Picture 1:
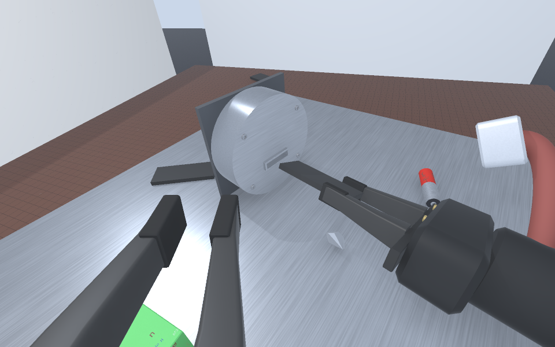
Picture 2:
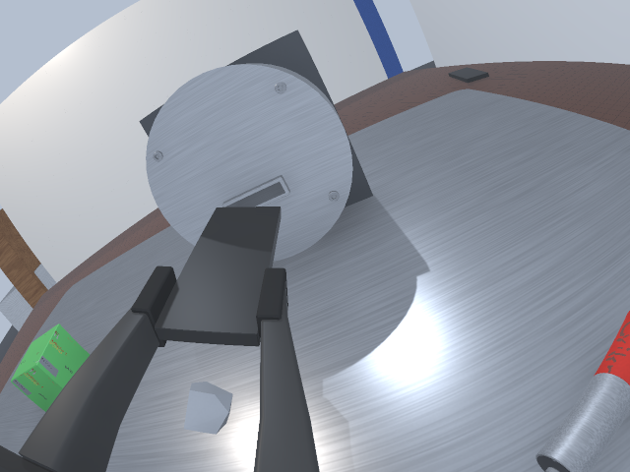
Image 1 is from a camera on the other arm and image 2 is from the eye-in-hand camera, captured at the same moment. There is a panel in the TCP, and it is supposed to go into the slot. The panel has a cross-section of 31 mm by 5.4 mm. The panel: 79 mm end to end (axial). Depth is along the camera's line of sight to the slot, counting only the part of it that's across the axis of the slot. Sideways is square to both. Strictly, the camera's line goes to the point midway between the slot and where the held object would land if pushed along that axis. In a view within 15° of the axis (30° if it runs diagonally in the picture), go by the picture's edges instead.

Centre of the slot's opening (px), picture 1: (277, 159)
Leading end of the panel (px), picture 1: (288, 164)
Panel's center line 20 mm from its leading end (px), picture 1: (303, 171)
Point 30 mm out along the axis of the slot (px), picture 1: (298, 170)
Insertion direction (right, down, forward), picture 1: [-0.73, -0.39, 0.57]
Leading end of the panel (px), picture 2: (248, 211)
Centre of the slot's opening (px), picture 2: (254, 199)
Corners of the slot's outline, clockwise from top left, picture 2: (225, 206), (279, 181), (285, 192), (232, 217)
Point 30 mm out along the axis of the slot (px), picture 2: (244, 227)
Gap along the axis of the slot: 16 mm
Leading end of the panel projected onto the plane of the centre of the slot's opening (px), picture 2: (253, 197)
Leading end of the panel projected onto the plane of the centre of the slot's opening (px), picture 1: (277, 158)
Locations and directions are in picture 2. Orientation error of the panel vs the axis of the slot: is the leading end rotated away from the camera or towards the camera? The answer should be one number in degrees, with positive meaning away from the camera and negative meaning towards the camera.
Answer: 0
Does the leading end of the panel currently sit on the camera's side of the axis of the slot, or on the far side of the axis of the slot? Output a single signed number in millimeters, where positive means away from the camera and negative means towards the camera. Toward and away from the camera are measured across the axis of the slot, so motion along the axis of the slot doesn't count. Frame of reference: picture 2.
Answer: -1
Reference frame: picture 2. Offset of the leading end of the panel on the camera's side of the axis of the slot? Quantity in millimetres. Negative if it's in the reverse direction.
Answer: 1
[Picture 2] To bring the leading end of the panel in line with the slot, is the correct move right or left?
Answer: Right
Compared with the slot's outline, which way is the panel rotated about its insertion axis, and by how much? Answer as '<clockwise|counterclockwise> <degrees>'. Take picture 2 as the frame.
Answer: clockwise 25
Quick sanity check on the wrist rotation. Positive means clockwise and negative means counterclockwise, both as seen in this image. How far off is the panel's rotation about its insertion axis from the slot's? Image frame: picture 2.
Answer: 25°
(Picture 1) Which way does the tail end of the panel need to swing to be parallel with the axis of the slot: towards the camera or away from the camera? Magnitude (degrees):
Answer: 0°
